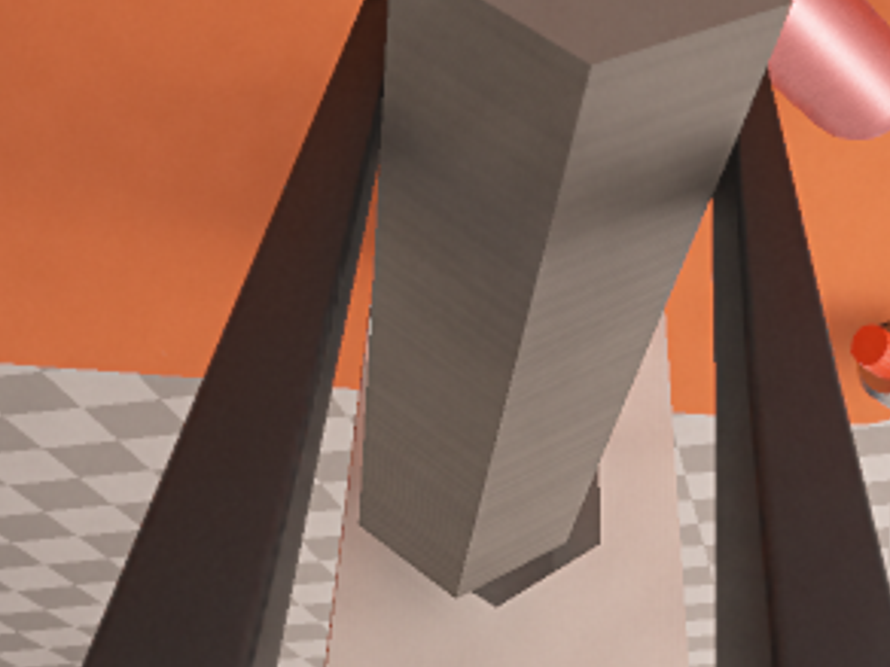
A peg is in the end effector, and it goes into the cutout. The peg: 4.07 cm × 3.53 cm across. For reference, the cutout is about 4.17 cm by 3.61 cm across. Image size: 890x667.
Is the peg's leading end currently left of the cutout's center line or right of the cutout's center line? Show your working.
Leading end at [470, 472], cutout at [500, 480]
Gap along the axis ≈ 3.9 mm
Pushed straight in, it lands at [468, 481]
Its miss has a component of 30.6 px left
Scale that way ≈ 5.59 px/mm
Offset = 30.6 / 5.59 = 5.5 mm
=> left
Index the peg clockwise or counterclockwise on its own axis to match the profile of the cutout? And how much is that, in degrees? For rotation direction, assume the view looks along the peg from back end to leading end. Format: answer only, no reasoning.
counterclockwise, 4°
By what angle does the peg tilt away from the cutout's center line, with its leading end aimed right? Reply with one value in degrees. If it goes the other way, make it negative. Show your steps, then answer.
Leading end at [470, 472]
50 mm back along its center line: [500, 342]
If it were straight, that would be at [504, 339]
The difference has a component of 3.4 px left
At about 6.82 px/mm, that's 3.4 / 6.82 = 0.5 mm
Its back end leans asin(0.5 / 50) = 1° that way, so its leading end points right
=> 1
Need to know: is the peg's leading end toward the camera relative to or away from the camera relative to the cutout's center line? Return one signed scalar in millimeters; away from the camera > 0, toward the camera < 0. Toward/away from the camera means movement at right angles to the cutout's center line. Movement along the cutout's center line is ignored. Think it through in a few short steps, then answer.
Leading end at [470, 472], cutout at [500, 480]
Gap along the axis ≈ 3.9 mm
Pushed straight in, it lands at [468, 481]
Its miss has a component of 9.2 px toward the camera
Scale that way ≈ 5.74 px/mm
Offset = 9.2 / 5.74 = 1.6 mm
=> -1.6
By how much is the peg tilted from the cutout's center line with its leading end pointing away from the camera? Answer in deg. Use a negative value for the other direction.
1
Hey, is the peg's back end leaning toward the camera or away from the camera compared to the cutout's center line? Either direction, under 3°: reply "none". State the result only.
none
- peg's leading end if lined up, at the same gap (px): [503, 472]
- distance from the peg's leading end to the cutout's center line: 5.7 mm
